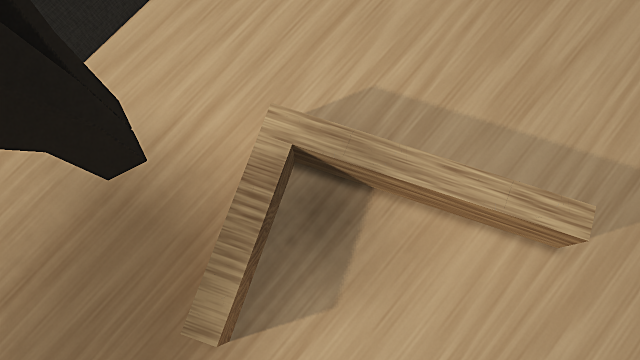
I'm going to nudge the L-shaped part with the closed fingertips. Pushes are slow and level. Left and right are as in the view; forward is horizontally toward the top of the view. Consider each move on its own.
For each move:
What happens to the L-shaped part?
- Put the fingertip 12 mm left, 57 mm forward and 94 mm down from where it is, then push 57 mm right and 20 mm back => It slides, and turns clockwise by about 15° (seen from above).
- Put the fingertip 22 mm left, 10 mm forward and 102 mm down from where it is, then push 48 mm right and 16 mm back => It slides, and turns counterclockwise by about 10° (seen from above).
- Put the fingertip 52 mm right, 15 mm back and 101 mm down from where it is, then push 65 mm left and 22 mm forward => It slides, and turns clockwise by about 15° (seen from above).
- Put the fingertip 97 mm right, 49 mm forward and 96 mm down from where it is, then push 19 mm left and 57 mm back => It slides, and turns clockwise by about 25° (seen from above).
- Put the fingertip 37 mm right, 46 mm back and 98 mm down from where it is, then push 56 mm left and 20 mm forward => It slides, and turns clockwise by about 25° (seen from above).
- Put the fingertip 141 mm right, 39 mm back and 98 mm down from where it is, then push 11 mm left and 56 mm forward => It slides, and turns counterclockwise by about 15° (seen from above).
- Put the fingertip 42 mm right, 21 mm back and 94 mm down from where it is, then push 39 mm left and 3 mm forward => It slides, and turns clockwise by about 10° (seen from above).
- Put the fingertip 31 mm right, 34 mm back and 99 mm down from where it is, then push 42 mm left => It slides, and turns clockwise by about 15° (seen from above).
